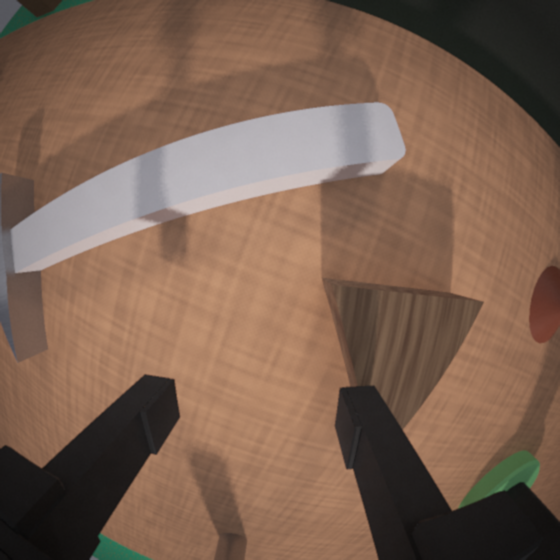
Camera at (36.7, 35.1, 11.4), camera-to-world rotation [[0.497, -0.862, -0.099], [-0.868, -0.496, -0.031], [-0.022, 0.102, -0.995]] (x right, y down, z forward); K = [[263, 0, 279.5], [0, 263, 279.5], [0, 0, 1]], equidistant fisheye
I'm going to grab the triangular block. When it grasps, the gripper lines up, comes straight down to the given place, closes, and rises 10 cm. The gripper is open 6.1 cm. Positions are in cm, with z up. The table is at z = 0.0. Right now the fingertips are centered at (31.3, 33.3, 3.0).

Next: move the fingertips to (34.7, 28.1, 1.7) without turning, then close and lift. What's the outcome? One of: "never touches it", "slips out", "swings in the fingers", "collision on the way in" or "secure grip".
secure grip

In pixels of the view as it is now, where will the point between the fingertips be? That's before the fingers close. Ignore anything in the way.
(403, 375)

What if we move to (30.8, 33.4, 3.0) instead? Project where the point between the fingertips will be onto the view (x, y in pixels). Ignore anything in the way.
(247, 412)

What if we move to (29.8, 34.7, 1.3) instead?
(216, 393)
